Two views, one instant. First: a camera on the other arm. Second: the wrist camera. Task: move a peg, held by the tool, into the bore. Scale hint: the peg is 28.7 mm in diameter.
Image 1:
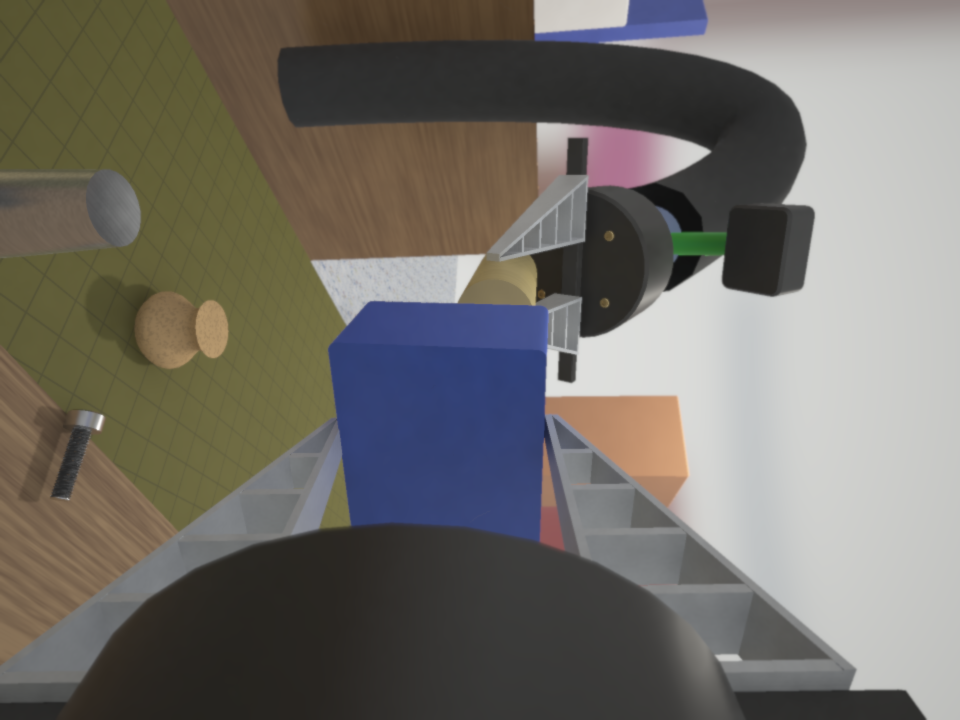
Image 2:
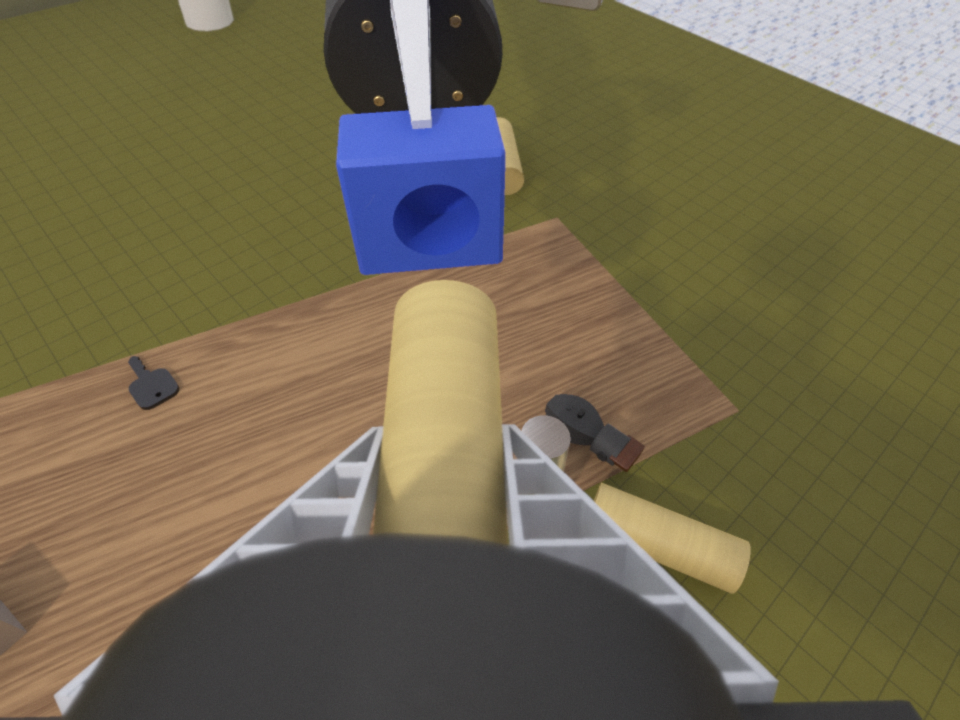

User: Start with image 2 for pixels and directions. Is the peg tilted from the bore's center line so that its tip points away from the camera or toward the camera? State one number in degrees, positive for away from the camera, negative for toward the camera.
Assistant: -1
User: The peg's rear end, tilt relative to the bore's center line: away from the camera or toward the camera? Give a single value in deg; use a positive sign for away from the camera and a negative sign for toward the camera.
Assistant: 1
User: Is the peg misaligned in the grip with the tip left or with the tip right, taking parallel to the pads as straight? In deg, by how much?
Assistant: 0 degrees
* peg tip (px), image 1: (494, 319)
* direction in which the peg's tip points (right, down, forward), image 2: [-0.02, -0.78, 0.63]
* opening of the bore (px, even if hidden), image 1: (454, 382)
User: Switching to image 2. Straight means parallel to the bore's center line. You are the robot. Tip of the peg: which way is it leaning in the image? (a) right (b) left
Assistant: a
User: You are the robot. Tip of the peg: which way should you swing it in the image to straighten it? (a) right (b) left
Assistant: b
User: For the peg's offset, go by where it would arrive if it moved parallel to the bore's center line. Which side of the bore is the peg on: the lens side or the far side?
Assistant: the lens side
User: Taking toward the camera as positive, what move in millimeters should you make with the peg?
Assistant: -6.0 mm
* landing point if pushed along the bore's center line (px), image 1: (476, 384)
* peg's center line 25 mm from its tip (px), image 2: (444, 389)
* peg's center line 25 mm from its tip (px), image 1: (499, 302)
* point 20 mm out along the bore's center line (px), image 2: (440, 260)
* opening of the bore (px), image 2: (436, 221)
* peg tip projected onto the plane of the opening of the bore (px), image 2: (434, 207)
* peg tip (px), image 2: (445, 316)
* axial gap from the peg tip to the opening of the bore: 51.1 mm
